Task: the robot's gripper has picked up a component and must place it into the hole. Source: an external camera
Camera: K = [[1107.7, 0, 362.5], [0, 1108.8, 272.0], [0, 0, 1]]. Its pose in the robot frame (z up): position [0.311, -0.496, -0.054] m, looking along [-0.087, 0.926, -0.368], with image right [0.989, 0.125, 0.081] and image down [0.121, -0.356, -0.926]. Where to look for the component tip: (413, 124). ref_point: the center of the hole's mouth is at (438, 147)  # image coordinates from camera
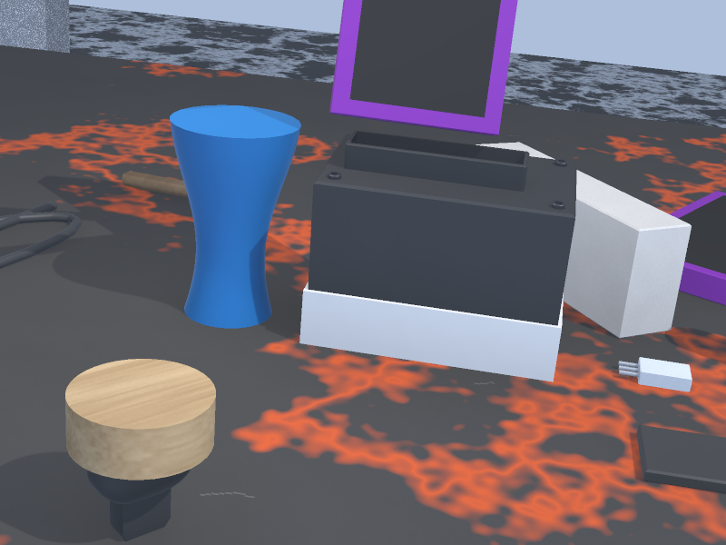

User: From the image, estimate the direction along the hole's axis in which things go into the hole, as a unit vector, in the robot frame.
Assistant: [0.00, 0.07, -1.00]
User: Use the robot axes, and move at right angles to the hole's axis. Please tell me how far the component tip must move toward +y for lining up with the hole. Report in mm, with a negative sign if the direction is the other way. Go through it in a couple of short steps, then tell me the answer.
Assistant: Move to the right ≈ 8.7 mm, along [1.00, 0.05, 0.01]
Move further from the camera ≈ -1.7 mm, along [-0.05, 1.00, 0.07]
y: 8.7 × 0.05 + -1.7 × 1.0 = -1.3 mm
=> -1.3
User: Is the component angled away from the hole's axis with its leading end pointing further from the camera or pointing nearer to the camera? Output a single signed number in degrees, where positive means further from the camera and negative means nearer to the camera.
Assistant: -20
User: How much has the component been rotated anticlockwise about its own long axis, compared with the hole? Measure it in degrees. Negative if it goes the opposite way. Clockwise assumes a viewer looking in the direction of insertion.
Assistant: 13
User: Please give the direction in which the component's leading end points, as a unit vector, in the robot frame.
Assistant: [-0.02, -0.27, -0.96]
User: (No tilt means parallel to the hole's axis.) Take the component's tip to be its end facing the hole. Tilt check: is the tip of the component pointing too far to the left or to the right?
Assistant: left
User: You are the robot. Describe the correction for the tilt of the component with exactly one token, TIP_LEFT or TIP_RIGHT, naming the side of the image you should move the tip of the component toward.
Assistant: TIP_RIGHT
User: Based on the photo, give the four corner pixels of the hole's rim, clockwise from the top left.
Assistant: (357, 131), (525, 152), (523, 164), (350, 142)
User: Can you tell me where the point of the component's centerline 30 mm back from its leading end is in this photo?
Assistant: (425, 30)
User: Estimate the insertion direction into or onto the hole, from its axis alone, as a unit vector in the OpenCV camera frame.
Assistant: [-0.07, 0.90, 0.43]
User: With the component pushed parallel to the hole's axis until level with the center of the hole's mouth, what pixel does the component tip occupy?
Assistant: (411, 143)
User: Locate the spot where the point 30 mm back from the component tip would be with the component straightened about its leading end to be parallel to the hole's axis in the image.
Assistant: (421, 32)
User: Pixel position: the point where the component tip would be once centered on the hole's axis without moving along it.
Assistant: (440, 128)
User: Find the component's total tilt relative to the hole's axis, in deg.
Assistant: 20 deg
